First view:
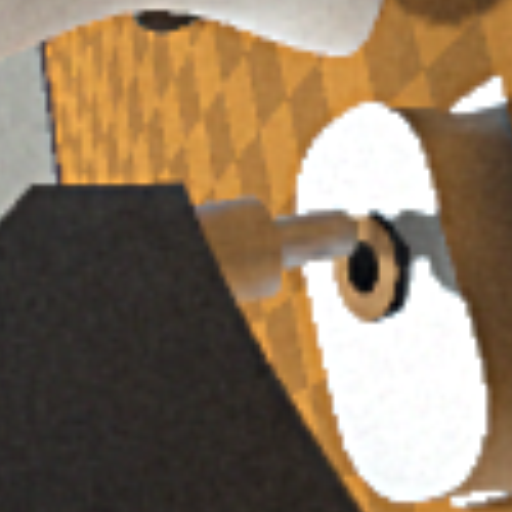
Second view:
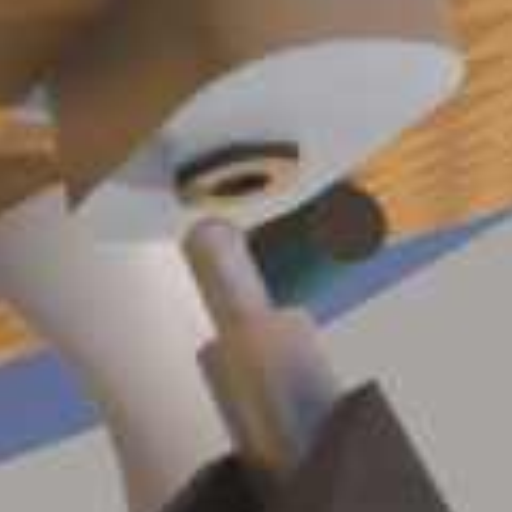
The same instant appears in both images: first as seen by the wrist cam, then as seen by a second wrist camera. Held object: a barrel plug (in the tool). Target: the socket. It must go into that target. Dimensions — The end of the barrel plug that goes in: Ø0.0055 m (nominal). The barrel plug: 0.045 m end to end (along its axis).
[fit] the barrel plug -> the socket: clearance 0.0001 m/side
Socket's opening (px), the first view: (362, 267)
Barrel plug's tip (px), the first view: (348, 229)
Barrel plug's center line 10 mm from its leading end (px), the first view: (265, 245)
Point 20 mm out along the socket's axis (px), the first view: (198, 270)
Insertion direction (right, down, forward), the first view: [0.92, 0.05, 0.38]
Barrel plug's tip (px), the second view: (204, 227)
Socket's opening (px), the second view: (239, 185)
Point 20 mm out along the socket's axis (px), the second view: (293, 400)
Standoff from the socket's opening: 3 mm
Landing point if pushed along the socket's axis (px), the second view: (198, 200)
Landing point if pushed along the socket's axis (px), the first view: (368, 230)

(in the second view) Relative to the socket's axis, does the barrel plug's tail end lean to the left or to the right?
Right

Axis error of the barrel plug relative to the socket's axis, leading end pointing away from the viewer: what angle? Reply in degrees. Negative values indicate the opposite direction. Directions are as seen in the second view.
+3

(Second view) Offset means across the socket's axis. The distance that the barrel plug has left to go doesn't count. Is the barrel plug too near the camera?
No

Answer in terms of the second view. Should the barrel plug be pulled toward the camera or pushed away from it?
pulled

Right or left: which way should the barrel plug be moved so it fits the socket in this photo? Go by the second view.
right

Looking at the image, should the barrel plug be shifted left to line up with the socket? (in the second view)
No
